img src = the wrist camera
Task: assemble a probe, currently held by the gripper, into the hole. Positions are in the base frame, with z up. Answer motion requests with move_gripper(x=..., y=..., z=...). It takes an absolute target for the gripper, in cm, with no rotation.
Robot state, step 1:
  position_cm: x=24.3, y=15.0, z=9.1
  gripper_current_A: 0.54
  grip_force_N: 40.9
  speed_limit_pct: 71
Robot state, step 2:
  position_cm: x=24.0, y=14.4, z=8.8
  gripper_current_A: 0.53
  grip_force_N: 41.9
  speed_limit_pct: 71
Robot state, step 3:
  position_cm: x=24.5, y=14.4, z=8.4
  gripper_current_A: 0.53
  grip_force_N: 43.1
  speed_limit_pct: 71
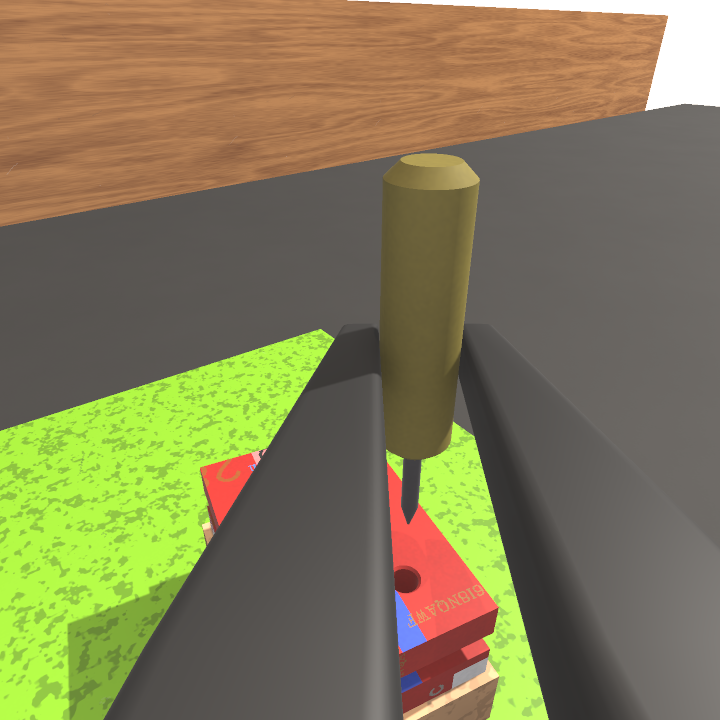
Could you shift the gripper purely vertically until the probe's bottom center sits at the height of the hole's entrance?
move_gripper(x=24.5, y=14.4, z=6.9)
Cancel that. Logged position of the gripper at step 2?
x=24.0, y=14.4, z=8.8
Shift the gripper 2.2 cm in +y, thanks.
move_gripper(x=24.5, y=16.6, z=8.4)
